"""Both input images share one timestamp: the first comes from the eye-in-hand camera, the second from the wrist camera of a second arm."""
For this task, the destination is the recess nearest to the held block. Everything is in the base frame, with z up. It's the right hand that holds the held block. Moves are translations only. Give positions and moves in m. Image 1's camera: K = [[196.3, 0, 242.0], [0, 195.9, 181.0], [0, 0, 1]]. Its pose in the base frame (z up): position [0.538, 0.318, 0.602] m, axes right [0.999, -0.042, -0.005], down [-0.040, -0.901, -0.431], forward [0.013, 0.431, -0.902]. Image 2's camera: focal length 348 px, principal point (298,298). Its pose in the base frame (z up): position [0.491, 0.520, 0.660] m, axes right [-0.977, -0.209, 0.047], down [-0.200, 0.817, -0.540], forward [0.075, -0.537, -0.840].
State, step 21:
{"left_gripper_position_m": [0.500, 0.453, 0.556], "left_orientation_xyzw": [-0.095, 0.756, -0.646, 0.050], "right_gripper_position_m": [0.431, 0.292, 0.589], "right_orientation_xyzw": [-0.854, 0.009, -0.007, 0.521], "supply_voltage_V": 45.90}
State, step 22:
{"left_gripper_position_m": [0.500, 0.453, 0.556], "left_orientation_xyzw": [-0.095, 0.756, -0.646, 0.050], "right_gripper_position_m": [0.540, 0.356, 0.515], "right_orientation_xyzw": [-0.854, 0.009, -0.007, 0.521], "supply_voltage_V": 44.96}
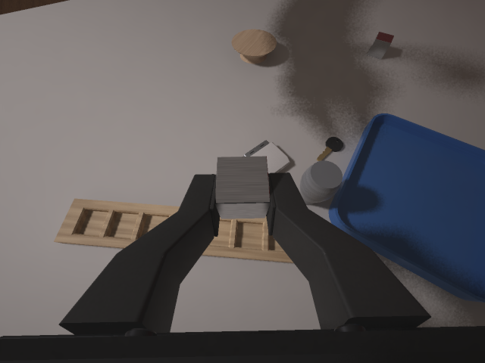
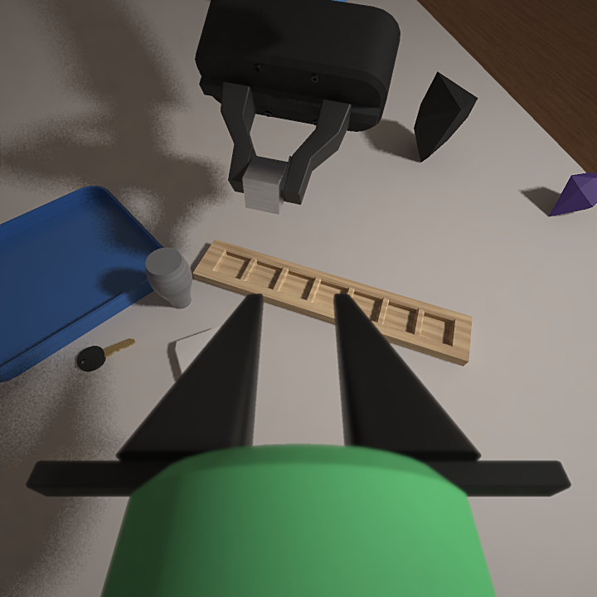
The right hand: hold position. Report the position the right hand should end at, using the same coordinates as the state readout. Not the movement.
[0.540, 0.356, 0.515]
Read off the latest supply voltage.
44.96 V
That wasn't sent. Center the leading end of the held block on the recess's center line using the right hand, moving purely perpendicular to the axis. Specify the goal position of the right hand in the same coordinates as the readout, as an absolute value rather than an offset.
[0.546, 0.353, 0.515]
